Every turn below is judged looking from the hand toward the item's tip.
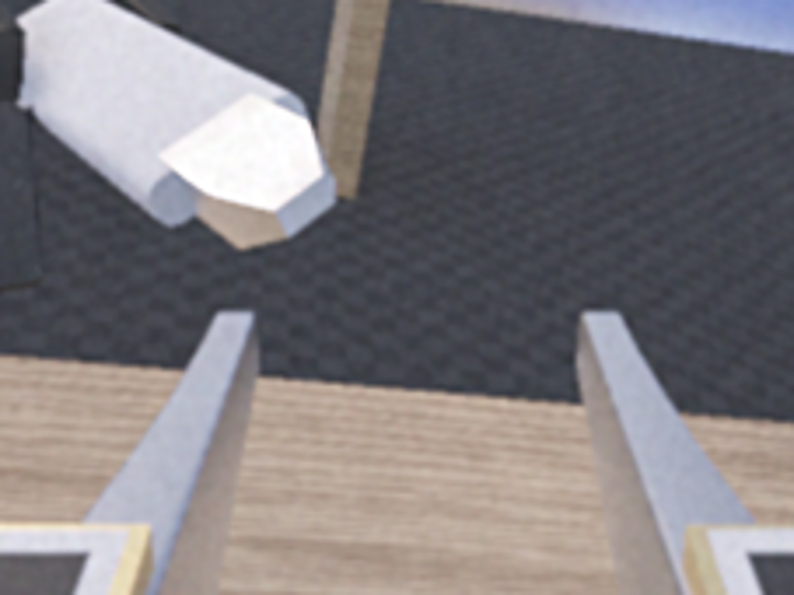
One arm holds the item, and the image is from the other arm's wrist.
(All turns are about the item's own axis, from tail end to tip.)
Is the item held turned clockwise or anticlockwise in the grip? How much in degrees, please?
30 degrees clockwise
